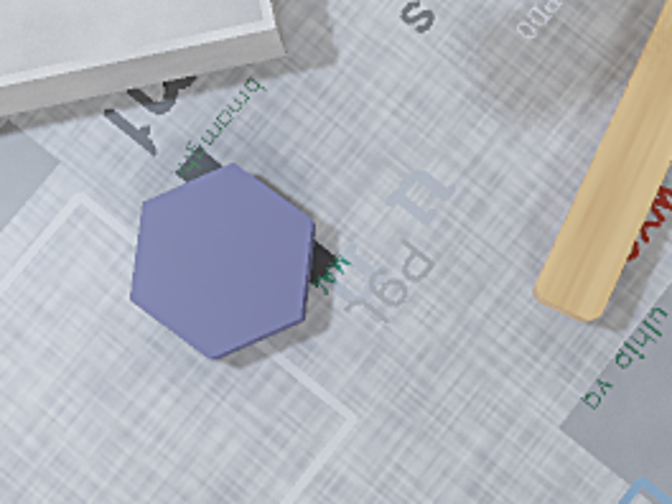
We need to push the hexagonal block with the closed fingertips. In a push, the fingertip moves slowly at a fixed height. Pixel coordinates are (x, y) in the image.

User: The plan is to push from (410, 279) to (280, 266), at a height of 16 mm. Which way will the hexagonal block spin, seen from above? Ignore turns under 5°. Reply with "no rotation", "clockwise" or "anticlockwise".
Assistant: no rotation
